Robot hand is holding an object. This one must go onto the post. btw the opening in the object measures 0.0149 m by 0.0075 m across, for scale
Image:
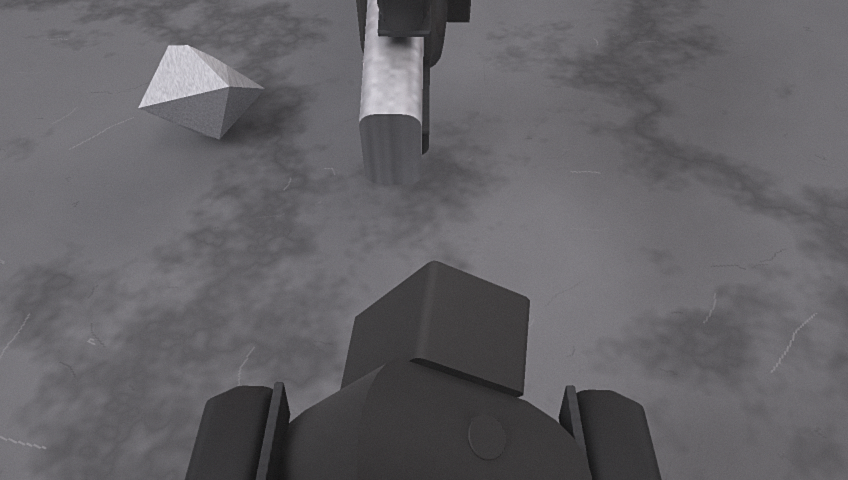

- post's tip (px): [391, 151]
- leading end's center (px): [437, 308]
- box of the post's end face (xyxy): [357, 113, 421, 184]
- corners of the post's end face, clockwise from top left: [357, 113], [421, 114], [421, 184], [366, 184]
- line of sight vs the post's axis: 54°
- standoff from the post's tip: 17.4 mm
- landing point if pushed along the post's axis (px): [437, 187]
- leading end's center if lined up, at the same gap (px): [386, 279]
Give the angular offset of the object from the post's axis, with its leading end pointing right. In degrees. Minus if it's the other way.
7
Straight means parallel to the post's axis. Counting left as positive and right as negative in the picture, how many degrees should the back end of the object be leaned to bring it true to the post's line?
-7°
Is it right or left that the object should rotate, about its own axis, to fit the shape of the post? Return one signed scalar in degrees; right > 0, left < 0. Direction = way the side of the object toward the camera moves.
-29
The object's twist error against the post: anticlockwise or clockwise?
The twist error is clockwise.
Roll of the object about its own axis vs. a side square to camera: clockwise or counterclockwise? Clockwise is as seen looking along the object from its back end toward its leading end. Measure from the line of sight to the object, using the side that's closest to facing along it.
clockwise
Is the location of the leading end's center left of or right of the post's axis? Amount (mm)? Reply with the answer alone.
right, 6.0 mm
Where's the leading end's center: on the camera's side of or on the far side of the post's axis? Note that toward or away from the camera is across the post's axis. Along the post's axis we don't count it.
far side
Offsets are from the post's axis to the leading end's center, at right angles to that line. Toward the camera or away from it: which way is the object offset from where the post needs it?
Away
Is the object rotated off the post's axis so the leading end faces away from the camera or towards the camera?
away
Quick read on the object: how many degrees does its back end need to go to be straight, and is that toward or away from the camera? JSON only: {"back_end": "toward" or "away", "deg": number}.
{"back_end": "away", "deg": 2}
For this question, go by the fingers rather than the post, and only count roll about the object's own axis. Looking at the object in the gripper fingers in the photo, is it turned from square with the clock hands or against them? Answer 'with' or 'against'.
with
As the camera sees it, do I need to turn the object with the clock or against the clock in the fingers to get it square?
against
